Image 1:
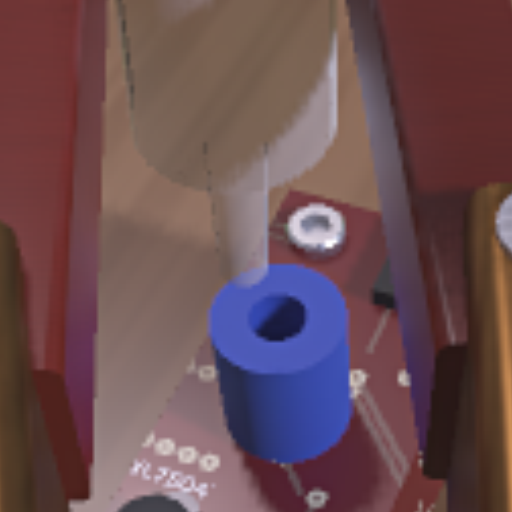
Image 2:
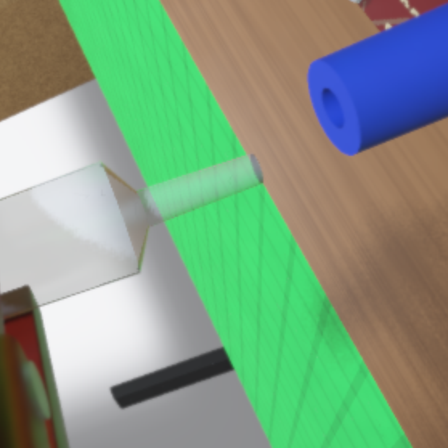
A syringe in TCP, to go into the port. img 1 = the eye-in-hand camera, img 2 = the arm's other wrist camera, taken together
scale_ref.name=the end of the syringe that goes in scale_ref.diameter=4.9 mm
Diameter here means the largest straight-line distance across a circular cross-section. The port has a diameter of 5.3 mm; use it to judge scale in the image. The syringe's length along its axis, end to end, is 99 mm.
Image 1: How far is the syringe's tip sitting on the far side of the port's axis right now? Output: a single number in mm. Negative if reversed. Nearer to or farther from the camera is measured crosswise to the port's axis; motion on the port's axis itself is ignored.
-2.4
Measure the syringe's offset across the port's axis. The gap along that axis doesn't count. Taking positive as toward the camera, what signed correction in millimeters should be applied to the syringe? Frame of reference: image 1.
-2.4 mm
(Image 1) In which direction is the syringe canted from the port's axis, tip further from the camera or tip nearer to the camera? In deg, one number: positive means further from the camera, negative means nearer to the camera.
-1
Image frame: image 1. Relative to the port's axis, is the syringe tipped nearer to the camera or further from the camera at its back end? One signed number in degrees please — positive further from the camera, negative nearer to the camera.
+1
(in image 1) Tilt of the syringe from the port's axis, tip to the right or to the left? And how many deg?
left, 3°
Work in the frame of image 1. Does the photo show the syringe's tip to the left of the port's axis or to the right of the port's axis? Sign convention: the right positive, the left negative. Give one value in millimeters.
-2.4
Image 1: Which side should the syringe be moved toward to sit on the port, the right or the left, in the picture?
right
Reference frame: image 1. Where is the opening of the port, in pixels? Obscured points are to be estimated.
(277, 317)
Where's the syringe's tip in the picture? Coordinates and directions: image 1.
(243, 268)
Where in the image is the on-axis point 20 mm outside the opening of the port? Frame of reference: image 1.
(260, 170)
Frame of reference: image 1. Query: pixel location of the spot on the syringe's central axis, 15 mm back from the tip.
(235, 142)
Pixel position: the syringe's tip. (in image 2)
(256, 168)
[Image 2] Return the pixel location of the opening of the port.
(332, 108)
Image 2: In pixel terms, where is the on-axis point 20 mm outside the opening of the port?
(174, 174)
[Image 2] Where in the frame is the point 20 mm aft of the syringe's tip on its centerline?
(101, 223)
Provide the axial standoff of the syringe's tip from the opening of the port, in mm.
10.8 mm
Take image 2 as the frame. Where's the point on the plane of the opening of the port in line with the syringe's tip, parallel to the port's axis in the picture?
(345, 132)
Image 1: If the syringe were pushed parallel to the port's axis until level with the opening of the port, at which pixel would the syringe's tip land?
(253, 342)
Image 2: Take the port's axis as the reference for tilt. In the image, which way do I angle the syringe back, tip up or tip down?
Tip up
